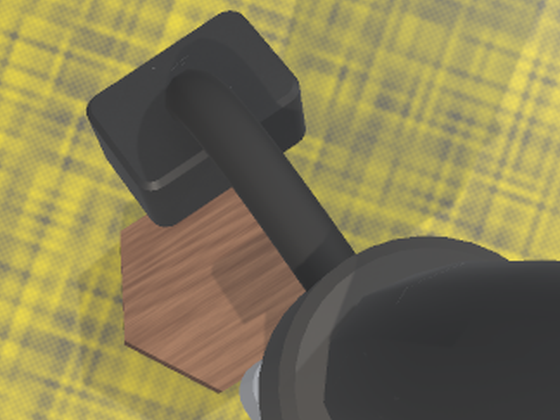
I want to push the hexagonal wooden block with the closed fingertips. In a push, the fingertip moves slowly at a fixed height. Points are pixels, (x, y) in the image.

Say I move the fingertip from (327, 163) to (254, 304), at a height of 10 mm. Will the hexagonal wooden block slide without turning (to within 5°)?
No
